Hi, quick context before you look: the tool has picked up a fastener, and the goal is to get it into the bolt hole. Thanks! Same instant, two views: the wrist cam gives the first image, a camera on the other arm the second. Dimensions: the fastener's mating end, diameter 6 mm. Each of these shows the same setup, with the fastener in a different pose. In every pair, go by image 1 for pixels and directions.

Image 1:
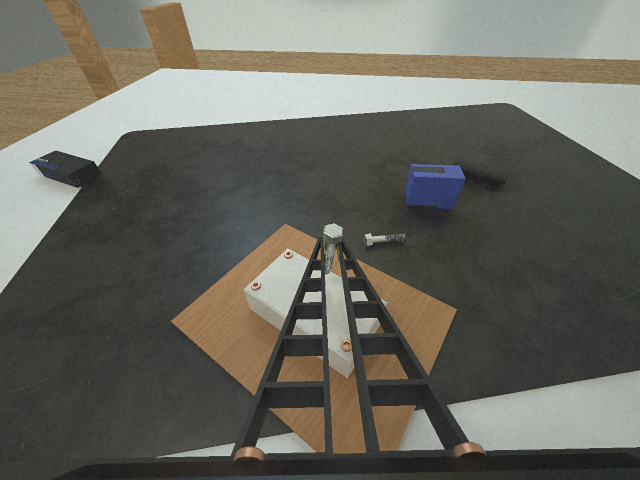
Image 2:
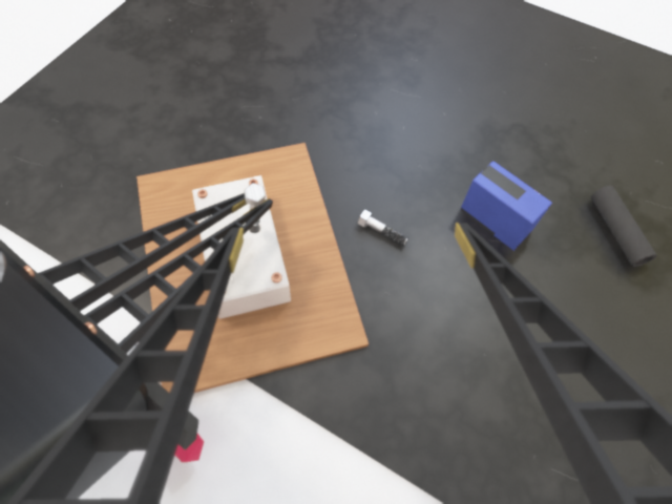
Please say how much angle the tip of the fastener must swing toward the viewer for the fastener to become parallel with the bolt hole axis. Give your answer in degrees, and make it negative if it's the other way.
-0.3
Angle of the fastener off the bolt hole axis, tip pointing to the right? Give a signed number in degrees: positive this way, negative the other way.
-7.4
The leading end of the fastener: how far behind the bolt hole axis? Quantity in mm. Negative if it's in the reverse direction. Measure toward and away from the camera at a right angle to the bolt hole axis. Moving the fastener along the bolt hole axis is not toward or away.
-1.0
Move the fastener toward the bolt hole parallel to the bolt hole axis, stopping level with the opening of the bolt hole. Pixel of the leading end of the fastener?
(325, 283)

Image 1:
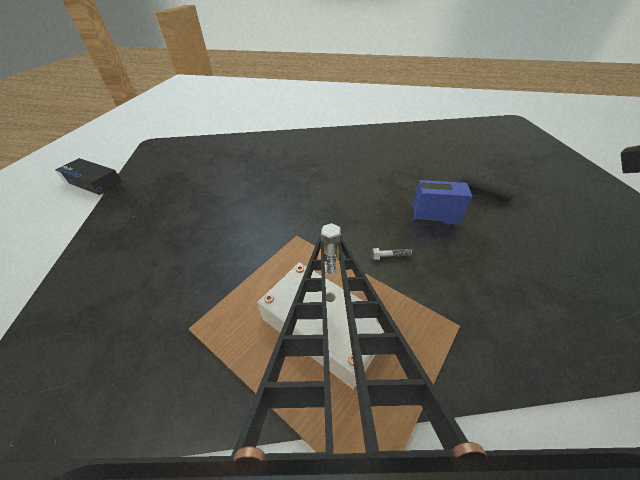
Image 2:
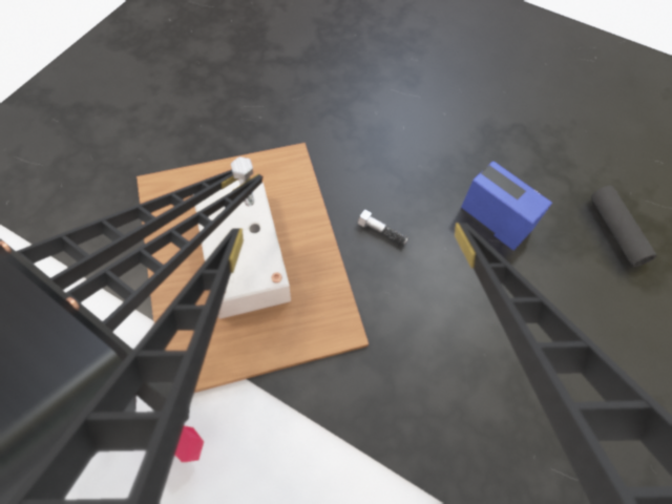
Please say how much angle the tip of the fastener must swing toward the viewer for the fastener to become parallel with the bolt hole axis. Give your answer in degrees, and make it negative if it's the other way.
0.0
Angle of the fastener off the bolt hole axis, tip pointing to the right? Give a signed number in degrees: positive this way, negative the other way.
0.0
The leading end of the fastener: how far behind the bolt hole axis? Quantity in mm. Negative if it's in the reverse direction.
0.2
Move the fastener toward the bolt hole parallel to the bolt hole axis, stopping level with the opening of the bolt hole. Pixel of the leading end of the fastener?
(329, 296)

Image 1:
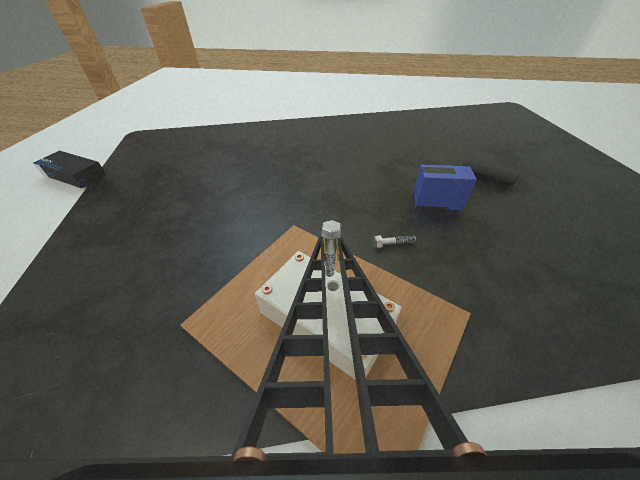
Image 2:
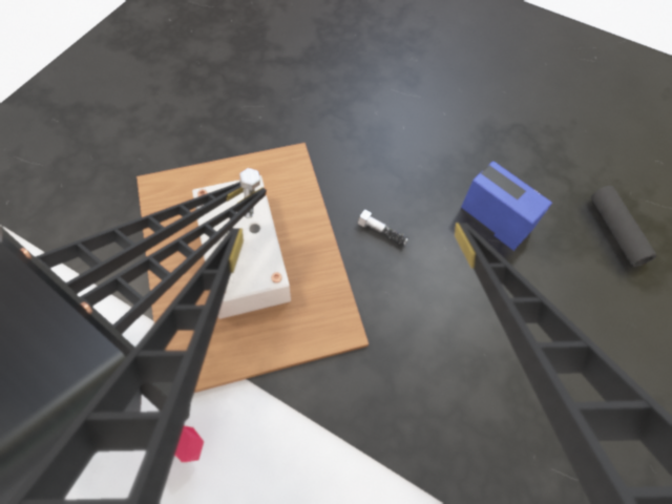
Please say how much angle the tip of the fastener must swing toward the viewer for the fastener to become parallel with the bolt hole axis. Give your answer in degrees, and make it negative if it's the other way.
-9.5
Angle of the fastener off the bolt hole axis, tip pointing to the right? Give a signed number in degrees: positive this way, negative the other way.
-1.8
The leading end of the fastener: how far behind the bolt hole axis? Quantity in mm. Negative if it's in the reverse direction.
-0.5
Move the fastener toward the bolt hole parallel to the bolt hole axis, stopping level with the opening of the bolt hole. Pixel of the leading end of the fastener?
(328, 286)

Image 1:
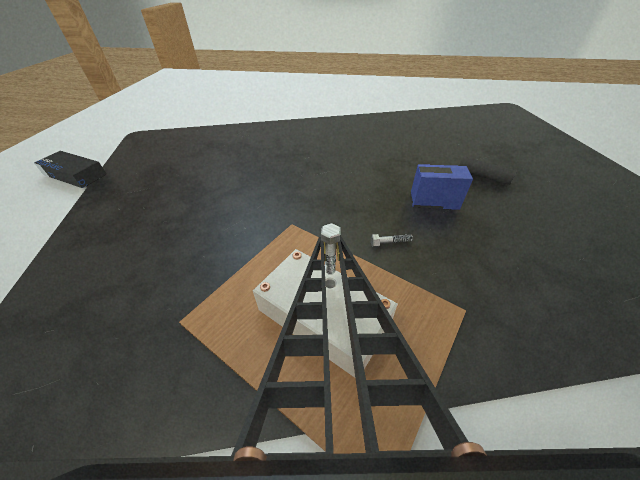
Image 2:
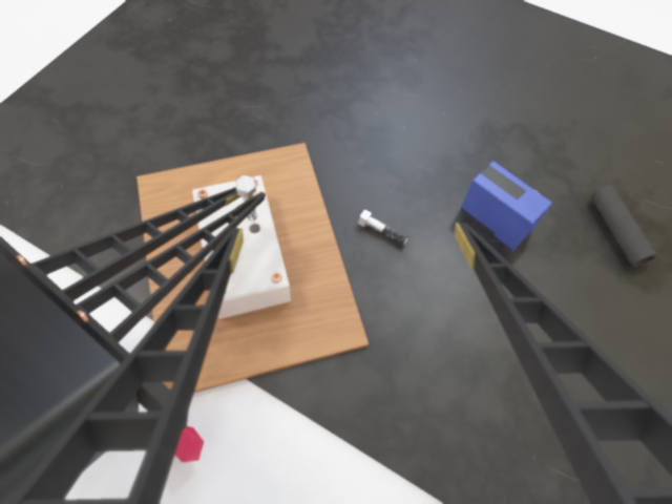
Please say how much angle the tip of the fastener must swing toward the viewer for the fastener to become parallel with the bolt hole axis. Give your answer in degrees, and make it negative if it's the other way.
0.0
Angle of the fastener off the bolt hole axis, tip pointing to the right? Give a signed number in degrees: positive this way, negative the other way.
0.0
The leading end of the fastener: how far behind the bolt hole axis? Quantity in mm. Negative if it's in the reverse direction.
0.0
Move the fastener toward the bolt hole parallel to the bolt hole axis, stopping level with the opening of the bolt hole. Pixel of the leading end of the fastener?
(330, 283)
